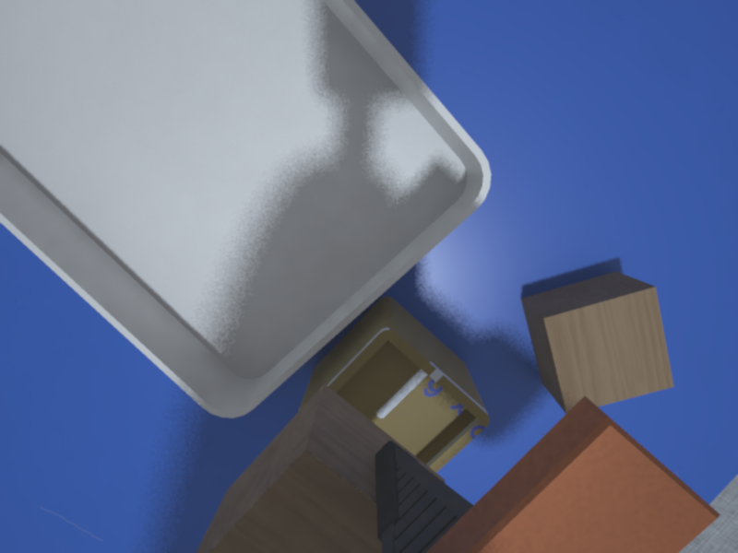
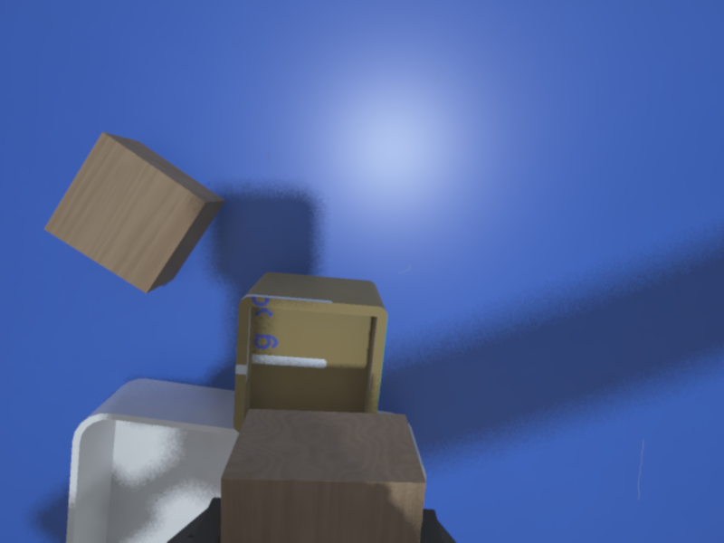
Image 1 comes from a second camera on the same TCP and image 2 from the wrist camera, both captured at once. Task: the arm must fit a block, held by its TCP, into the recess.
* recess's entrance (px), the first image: (391, 422)
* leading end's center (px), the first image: (334, 484)
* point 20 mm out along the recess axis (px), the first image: (392, 457)
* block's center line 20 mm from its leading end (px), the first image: (325, 544)
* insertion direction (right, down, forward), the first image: [0.02, -0.23, 0.97]
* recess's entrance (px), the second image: (309, 371)
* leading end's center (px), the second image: (324, 481)
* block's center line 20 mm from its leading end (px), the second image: (321, 538)
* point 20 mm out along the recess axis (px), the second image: (305, 398)
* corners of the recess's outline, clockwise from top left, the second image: (249, 306), (377, 316), (365, 432), (243, 424)
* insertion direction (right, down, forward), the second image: [-0.06, -0.20, 0.98]
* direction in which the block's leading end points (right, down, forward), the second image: [-0.06, -0.20, 0.98]
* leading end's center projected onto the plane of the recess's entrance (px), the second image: (327, 411)
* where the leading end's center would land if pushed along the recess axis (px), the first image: (346, 411)

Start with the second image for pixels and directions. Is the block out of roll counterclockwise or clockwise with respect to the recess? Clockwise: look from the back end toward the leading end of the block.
counterclockwise

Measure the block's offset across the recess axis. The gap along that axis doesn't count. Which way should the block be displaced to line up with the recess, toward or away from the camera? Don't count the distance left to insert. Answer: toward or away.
toward

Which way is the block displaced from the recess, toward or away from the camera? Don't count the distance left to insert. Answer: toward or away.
away
